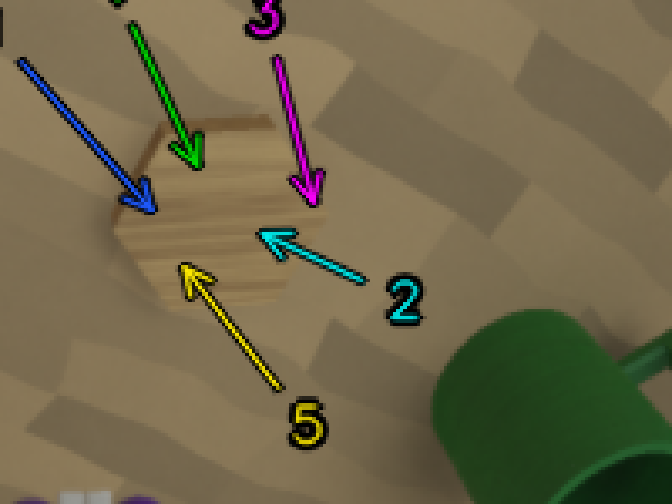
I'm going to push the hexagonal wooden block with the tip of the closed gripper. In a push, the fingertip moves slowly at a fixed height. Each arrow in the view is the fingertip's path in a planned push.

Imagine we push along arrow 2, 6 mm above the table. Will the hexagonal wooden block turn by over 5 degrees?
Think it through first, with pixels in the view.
The push goes from (362, 280) to (263, 234).
In the view, it goes mostly left.
The center of mass is at (219, 213).
The push's line passes through the center of mass.
Pushing left, through the center of mass, slides it with almost no turn.
Answer: No.
